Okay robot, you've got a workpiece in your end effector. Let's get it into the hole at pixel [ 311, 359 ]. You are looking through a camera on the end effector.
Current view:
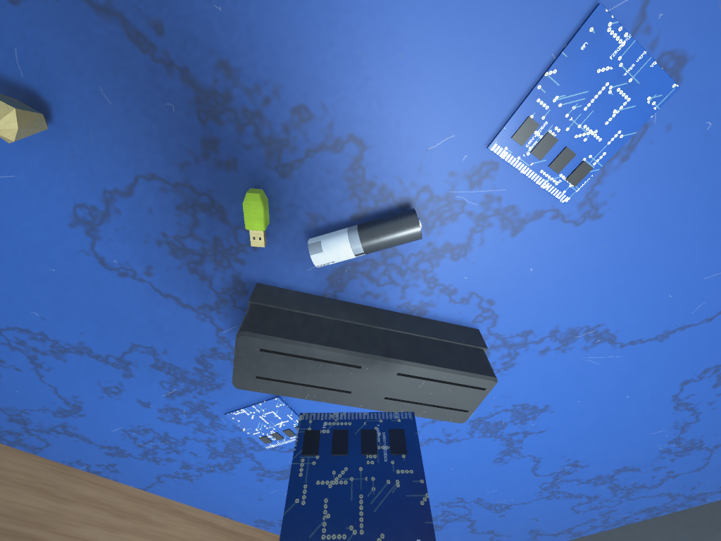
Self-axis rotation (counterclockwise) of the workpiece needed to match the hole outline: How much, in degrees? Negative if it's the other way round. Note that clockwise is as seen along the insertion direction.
-15
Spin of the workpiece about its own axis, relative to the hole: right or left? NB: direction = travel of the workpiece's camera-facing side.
Left
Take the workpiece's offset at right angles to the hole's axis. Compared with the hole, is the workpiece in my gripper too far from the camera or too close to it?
It's too far from the camera.
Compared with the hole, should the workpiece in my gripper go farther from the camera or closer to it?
It should go closer to the camera.
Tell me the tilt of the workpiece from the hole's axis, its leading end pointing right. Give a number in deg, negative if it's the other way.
0
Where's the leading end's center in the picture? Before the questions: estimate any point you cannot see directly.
(357, 413)
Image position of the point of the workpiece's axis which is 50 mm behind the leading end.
(357, 530)
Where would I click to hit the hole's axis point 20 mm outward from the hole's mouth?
(307, 388)
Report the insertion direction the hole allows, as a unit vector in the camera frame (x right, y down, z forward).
[-0.01, -0.55, 0.84]
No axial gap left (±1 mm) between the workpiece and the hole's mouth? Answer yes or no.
No
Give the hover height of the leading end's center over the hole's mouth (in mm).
29 mm
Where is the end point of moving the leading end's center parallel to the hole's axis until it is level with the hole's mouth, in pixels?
(356, 368)
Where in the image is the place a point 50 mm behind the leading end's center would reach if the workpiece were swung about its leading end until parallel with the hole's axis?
(357, 530)
